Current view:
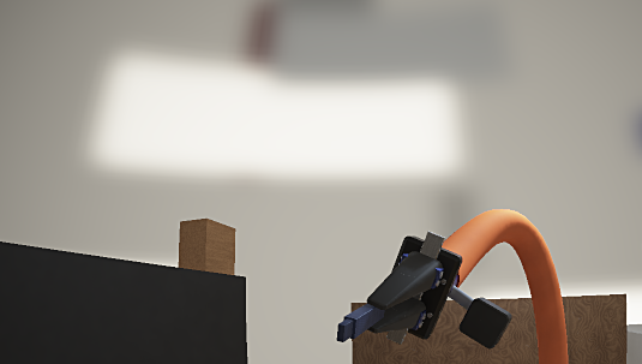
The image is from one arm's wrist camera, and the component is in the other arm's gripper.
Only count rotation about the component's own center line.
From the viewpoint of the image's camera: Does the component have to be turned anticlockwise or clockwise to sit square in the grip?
clockwise
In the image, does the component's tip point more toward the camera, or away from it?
toward
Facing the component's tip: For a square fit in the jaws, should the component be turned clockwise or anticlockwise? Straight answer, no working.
clockwise
